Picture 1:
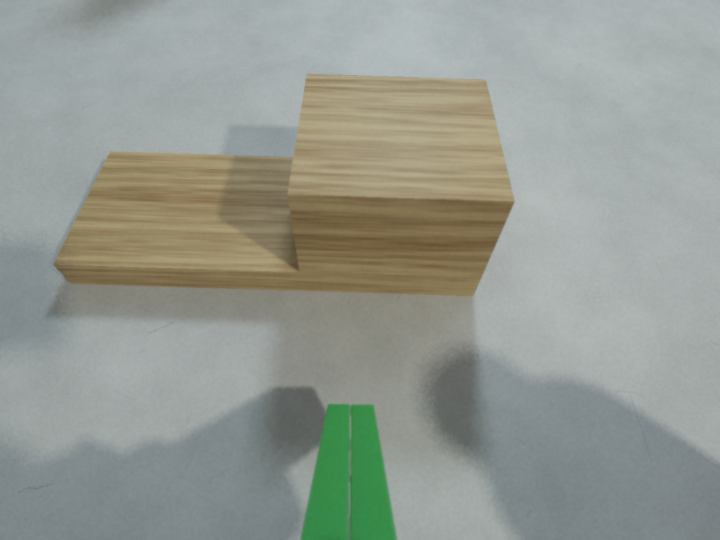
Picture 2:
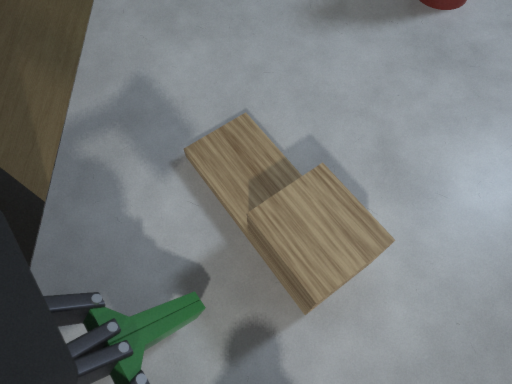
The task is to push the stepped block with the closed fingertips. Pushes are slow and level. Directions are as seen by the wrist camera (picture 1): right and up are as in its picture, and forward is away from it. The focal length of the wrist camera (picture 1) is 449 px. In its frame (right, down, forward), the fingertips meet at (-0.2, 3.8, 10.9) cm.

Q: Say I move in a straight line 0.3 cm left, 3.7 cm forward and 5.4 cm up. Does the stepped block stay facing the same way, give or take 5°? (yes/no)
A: yes

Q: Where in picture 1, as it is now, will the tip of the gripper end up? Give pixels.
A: (342, 220)

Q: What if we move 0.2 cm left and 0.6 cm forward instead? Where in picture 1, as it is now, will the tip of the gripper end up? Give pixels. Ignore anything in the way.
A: (341, 416)

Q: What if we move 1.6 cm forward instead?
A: (351, 406)

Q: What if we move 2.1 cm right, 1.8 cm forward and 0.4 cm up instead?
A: (426, 388)

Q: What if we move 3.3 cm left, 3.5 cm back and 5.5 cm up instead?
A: (143, 163)

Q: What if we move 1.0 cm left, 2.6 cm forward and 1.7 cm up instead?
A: (318, 338)

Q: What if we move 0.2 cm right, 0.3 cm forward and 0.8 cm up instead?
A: (358, 388)

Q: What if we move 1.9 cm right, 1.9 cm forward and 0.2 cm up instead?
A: (418, 396)
